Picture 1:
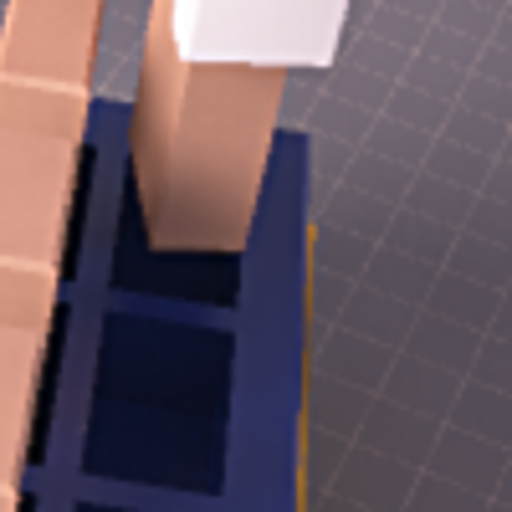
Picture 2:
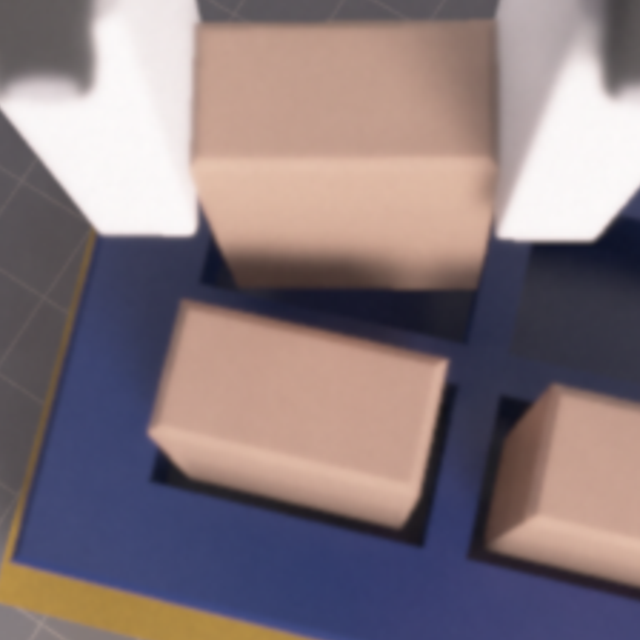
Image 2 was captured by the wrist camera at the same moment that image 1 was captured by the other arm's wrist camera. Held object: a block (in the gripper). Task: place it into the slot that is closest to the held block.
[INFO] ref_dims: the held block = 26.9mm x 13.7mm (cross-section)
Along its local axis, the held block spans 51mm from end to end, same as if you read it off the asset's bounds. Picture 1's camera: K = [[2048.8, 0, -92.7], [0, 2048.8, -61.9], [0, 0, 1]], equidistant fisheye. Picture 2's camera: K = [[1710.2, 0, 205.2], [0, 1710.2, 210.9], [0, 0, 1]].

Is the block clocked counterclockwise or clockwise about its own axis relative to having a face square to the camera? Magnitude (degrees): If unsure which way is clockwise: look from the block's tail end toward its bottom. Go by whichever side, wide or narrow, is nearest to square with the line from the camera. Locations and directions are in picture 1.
Counterclockwise, 16 degrees

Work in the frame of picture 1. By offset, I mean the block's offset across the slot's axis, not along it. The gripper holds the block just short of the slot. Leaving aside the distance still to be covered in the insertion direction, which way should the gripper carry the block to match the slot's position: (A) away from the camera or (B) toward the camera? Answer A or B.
A

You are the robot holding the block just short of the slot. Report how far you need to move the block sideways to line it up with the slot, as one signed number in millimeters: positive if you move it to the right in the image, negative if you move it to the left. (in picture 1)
+1 mm

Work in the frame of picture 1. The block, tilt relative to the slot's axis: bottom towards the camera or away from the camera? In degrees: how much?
Towards, 2 degrees

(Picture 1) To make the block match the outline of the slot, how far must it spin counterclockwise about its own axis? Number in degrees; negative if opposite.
-12

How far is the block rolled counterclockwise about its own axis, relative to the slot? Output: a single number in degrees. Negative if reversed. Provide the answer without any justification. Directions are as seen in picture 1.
12
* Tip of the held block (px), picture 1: (183, 195)
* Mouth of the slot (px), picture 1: (180, 227)
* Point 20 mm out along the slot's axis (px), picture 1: (203, 125)
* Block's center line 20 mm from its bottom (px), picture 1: (206, 87)
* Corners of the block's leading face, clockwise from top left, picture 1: (134, 143), (208, 146), (234, 250), (155, 248)
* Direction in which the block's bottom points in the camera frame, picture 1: [-0.09, 0.85, 0.52]
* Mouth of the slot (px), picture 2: (349, 236)
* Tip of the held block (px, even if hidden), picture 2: (357, 230)
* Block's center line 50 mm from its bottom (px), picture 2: (343, 95)
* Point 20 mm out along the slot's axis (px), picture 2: (350, 194)
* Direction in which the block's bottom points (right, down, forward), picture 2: [0.11, 0.25, 0.96]
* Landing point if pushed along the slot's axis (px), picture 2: (356, 244)
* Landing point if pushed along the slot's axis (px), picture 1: (175, 231)
